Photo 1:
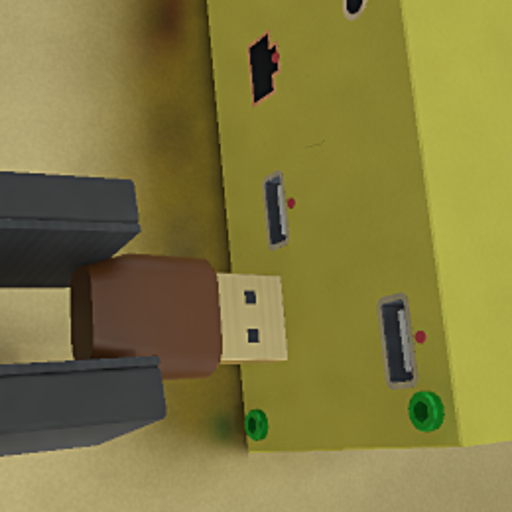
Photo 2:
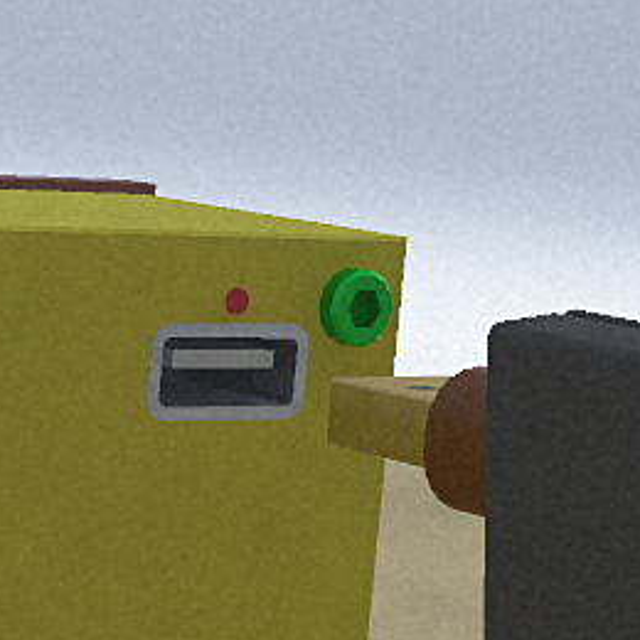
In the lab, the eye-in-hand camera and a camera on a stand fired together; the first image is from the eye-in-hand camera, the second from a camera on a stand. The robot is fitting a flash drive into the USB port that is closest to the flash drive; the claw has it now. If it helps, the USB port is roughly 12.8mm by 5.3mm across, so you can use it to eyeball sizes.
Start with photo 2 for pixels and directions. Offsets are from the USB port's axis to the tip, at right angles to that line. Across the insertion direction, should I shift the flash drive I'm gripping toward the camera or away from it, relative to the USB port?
I should shift it away from the camera.
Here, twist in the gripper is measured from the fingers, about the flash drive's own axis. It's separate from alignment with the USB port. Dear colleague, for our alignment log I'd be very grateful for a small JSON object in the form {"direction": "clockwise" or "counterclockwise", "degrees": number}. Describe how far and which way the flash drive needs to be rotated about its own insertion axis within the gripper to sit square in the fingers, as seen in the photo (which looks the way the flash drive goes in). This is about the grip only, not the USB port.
{"direction": "counterclockwise", "degrees": 6.1}
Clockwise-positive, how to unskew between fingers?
-6.1°
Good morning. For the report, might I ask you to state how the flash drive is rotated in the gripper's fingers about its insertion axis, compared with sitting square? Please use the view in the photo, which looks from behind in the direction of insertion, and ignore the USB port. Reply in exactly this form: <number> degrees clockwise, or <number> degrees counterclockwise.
6.1 degrees clockwise
